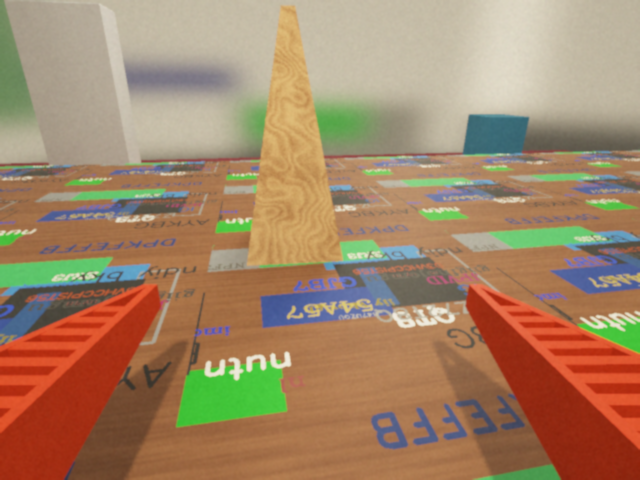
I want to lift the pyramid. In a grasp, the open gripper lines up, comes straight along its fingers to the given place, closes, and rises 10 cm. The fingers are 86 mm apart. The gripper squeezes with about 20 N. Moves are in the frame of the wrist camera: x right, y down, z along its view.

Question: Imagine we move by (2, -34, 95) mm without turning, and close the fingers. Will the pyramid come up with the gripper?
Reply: No
